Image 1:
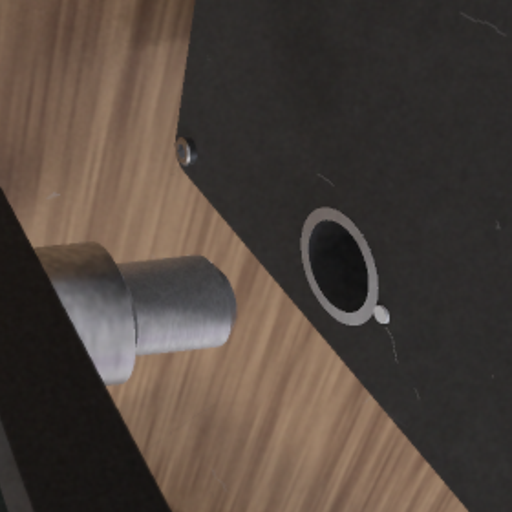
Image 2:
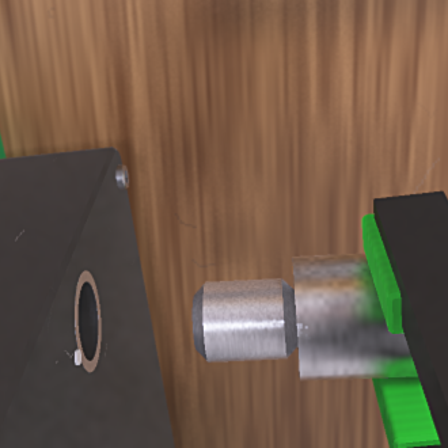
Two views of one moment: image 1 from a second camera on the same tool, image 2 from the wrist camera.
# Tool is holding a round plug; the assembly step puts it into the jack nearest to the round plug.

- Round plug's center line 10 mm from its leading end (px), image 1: (136, 307)
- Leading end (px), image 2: (195, 322)
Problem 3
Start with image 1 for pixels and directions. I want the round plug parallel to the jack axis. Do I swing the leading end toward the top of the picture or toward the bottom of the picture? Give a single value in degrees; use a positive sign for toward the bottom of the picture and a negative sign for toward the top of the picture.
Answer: -1
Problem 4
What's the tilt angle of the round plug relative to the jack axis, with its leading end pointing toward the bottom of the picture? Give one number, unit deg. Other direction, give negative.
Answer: +1
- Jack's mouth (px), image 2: (88, 320)
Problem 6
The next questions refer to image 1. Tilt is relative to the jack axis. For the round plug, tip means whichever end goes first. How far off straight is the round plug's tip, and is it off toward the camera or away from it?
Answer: 2°, away from the camera
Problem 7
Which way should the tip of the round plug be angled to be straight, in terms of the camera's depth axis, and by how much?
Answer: Toward the camera, 2°
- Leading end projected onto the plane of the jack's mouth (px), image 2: (84, 332)
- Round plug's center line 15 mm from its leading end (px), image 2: (303, 317)
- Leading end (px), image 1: (218, 298)
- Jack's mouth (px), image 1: (337, 265)
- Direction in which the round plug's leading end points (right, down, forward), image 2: [-1.00, 0.06, 0.07]
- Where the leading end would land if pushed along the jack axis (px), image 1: (351, 281)
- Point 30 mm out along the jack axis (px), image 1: (92, 298)
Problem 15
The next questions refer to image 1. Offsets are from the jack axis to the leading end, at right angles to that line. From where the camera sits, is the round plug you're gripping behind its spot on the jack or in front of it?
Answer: In front
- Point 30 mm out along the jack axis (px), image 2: (295, 302)
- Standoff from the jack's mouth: 15.9 mm
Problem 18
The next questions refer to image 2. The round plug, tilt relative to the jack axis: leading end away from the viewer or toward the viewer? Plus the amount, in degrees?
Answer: Toward, 1 degree
